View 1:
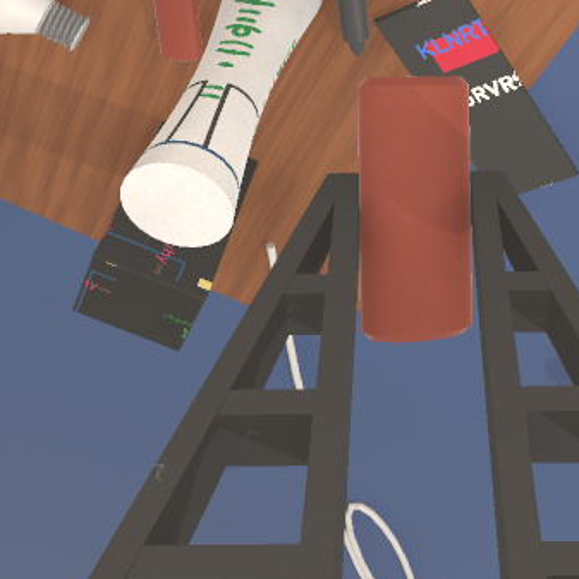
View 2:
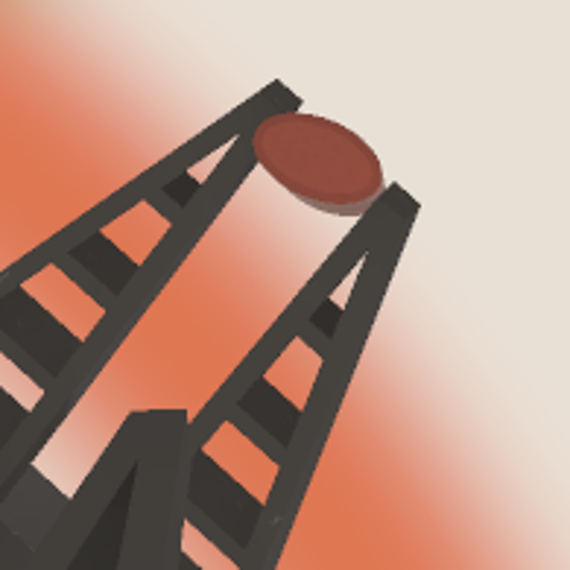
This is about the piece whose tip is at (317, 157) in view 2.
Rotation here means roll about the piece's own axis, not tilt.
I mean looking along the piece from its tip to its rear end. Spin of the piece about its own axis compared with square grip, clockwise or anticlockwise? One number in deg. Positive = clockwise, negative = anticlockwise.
-18.5
